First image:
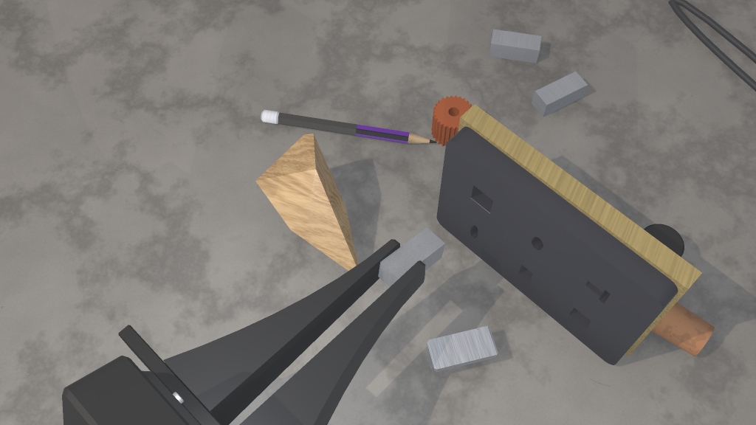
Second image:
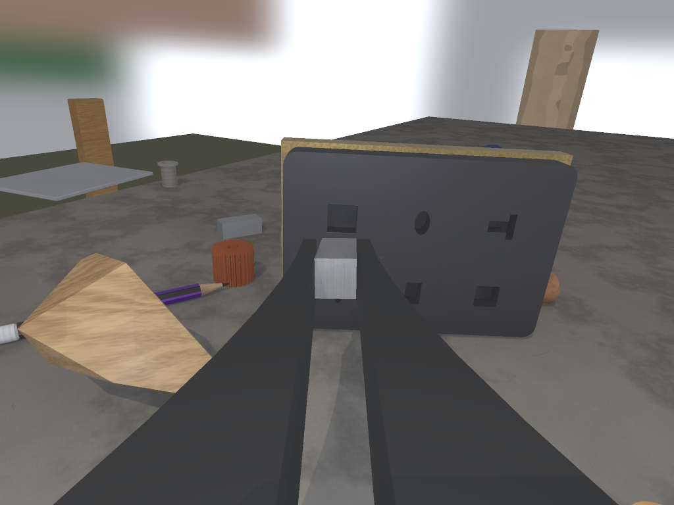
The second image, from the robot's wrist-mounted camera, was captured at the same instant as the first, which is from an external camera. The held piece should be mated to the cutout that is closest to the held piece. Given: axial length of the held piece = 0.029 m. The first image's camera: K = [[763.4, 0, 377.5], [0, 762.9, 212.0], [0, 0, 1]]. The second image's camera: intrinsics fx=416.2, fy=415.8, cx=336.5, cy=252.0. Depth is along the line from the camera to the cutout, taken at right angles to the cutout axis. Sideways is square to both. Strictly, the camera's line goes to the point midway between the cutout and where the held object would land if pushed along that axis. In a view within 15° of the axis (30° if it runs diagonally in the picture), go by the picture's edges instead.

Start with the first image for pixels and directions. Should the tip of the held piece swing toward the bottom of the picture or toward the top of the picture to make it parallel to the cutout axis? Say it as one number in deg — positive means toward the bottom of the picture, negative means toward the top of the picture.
-5.5
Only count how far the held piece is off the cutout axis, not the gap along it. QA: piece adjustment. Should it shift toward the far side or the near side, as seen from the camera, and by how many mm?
Near side, 2.5 mm
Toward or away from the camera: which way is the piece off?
Away from the camera
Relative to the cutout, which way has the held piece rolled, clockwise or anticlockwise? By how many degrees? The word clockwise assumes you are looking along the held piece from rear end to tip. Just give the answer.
2.9 degrees anticlockwise
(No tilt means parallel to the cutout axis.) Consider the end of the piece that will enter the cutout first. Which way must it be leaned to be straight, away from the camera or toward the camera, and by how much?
Toward the camera, 8.9°
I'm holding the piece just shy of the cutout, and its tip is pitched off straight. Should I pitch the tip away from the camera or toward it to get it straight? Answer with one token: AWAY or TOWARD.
TOWARD
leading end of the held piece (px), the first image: [434, 242]
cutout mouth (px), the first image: [481, 199]
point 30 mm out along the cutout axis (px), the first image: [438, 240]
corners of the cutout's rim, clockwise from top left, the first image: [473, 185], [493, 200], [489, 213], [470, 198]
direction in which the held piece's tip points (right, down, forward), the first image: [0.72, -0.50, 0.47]
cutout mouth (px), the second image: [342, 219]
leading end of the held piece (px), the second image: [339, 254]
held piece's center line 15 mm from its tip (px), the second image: [337, 265]
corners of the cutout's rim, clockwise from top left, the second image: [328, 204], [357, 206], [355, 233], [327, 232]
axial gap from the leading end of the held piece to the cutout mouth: 31.0 mm
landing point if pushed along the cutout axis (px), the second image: [338, 224]
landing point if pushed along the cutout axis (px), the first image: [479, 200]
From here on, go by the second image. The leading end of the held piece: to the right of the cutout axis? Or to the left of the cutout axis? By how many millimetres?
1.5 mm left
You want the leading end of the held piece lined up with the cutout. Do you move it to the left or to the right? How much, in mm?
1.5 mm right
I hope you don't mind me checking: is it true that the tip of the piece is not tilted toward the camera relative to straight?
Yes
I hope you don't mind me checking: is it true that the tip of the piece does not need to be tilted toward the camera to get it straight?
No
